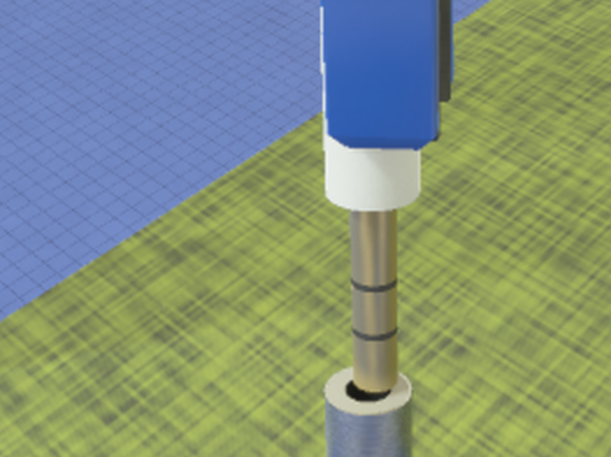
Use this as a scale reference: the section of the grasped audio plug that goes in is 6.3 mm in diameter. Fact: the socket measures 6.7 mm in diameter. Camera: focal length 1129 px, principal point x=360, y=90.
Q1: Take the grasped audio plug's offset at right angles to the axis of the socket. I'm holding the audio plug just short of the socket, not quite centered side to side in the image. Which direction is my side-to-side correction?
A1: Leftward.
